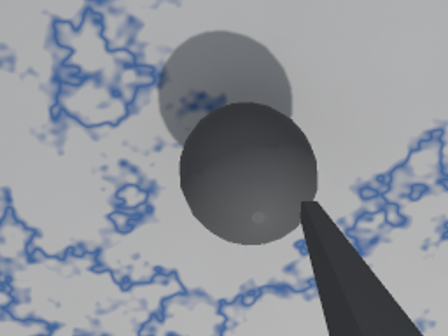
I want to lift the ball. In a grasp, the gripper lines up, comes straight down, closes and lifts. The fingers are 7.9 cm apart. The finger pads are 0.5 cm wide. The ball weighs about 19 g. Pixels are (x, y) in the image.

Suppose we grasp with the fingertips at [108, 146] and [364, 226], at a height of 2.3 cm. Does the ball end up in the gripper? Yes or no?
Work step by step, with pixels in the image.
Way in: clear.
The fingers overlap it by 1.6 cm from their tips.
Width at the pads: 3.7 cm
Once gripped, the pads press on it about 15° from head-on.
Weight: about 19 g
Center of mass: [247, 171], 0.3 cm horizontally from the middle of where it's gripped
The pads can hold that.
Answer: Yes
